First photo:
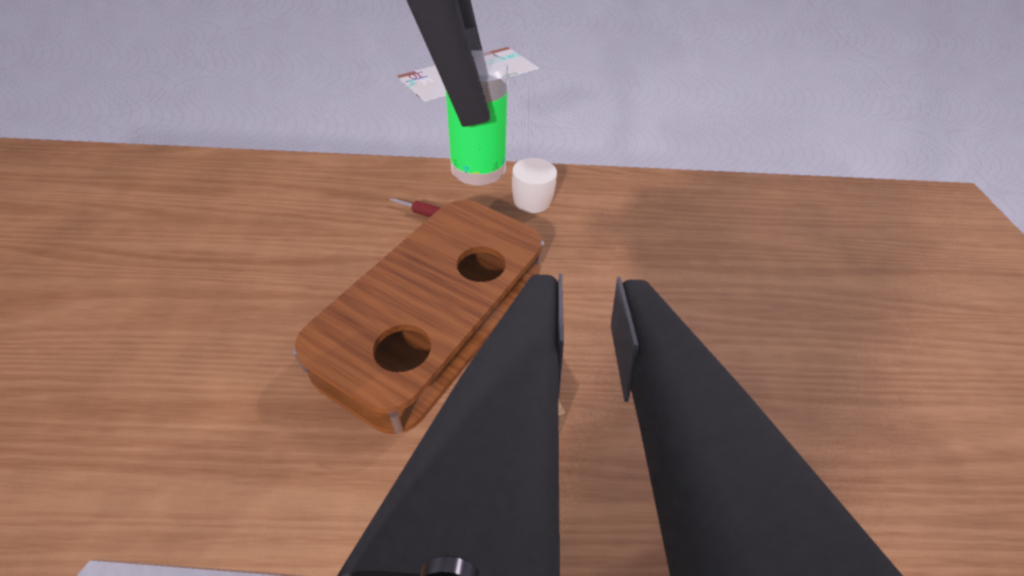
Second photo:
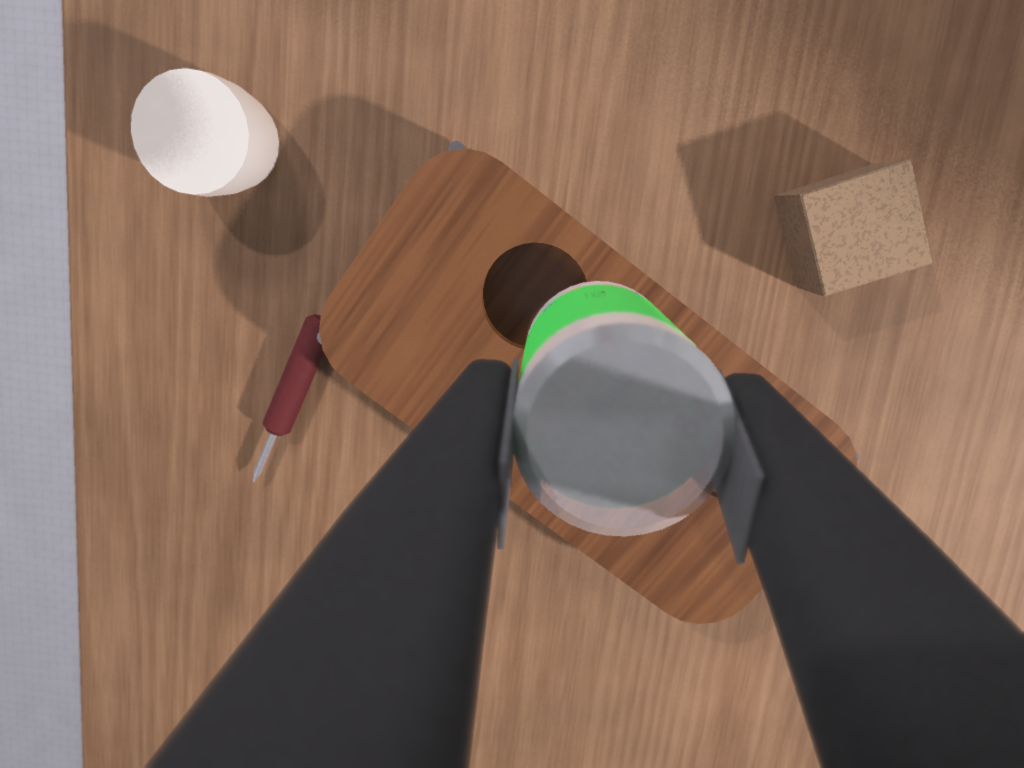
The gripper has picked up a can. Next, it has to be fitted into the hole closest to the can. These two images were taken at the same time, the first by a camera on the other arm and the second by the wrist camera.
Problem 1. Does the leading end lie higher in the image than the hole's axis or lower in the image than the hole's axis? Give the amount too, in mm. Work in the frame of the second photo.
0.8 mm lower
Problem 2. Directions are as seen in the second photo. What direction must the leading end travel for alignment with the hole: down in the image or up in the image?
up
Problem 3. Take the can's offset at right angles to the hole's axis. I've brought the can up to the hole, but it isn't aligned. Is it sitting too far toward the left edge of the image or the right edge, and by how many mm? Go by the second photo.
The right edge, 14.3 mm
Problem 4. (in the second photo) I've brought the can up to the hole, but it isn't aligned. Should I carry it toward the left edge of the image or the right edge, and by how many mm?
The left edge, 14.3 mm
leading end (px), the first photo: [478, 171]
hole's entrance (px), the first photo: [481, 263]
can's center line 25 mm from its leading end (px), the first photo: [477, 129]
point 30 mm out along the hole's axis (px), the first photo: [480, 231]
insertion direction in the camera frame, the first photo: [-0.05, 0.65, 0.76]
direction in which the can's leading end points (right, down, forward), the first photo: [-0.05, 0.65, 0.76]
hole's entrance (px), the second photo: [535, 297]
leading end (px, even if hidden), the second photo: [596, 351]
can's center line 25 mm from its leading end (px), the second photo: [605, 379]
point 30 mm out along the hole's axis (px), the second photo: [532, 309]
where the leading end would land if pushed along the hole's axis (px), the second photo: [580, 300]
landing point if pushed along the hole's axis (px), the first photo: [480, 279]
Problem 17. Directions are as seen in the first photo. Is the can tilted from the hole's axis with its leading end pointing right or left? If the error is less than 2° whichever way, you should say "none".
none
